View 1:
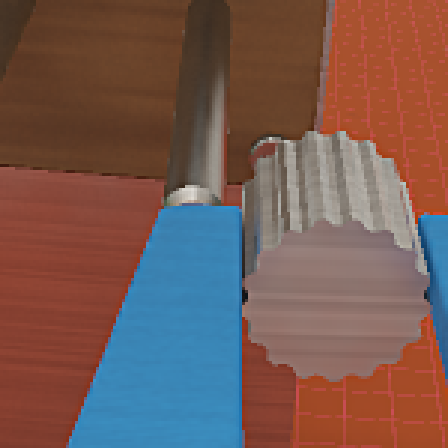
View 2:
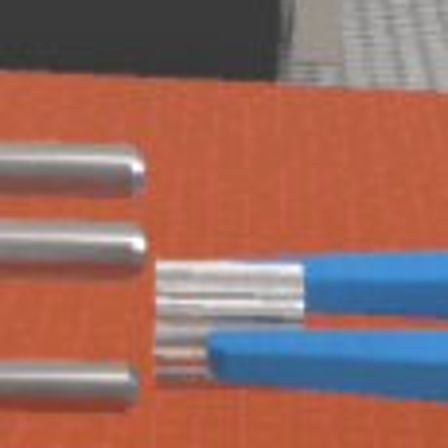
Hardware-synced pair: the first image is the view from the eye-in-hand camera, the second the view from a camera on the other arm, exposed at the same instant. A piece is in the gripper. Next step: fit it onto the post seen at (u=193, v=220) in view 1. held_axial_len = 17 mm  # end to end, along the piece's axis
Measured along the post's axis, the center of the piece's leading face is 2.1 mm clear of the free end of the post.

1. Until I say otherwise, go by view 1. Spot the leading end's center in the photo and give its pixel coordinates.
[324, 207]
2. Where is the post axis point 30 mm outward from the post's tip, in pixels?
[180, 408]
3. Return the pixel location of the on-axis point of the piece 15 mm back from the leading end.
[334, 290]
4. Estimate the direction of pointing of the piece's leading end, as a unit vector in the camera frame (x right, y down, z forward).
[-0.09, -0.24, 0.97]
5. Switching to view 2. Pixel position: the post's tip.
[136, 388]
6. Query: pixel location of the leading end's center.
[154, 324]
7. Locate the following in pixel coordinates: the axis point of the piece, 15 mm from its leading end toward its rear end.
[282, 326]
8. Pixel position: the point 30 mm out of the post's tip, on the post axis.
[399, 394]
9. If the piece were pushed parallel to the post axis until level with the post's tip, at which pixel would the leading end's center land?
[136, 323]
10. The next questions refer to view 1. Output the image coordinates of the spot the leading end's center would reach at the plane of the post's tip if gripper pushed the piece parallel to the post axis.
[323, 196]
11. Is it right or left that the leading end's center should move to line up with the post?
left
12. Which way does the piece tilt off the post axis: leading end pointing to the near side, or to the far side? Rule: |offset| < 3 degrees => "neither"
neither
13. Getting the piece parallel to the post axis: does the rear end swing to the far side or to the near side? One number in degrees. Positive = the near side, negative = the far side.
0
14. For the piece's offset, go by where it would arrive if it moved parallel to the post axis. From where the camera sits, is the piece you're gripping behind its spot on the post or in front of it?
In front
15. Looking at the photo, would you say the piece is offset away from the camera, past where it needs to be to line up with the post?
No
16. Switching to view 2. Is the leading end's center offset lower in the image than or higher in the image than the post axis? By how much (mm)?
higher, 7 mm
